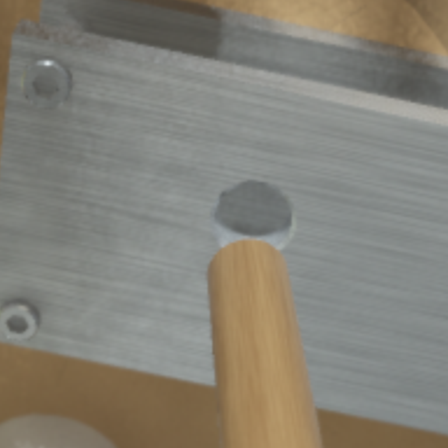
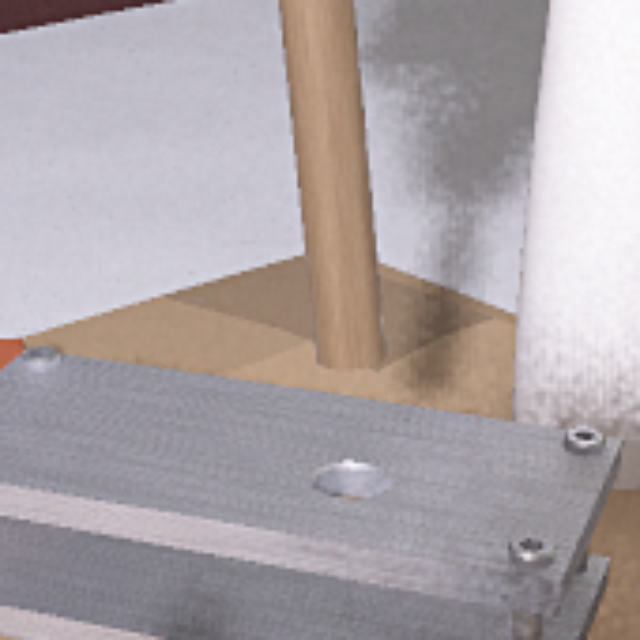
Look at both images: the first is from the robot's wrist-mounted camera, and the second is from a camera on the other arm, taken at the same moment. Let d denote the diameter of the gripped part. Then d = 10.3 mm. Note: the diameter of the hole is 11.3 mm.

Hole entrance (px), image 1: (253, 221)
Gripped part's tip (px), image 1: (247, 275)
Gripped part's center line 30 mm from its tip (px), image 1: (267, 418)
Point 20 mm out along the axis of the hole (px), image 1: (247, 292)
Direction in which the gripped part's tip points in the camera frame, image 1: [0.00, -0.61, 0.79]
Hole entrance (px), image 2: (350, 479)
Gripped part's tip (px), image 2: (351, 356)
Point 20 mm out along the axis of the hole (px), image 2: (353, 360)
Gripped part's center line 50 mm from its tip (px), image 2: (318, 23)
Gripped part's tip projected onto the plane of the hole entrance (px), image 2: (347, 491)
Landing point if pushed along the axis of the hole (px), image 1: (253, 195)

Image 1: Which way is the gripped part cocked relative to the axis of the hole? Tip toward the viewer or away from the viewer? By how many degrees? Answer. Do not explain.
0°

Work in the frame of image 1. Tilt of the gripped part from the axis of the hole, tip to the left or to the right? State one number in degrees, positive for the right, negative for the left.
-6

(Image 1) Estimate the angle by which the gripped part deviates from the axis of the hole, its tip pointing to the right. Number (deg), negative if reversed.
-6

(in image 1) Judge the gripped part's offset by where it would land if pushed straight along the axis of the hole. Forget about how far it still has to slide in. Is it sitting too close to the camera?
Yes

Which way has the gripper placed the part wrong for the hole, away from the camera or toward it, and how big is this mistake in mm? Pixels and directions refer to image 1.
Toward the camera, 4 mm.
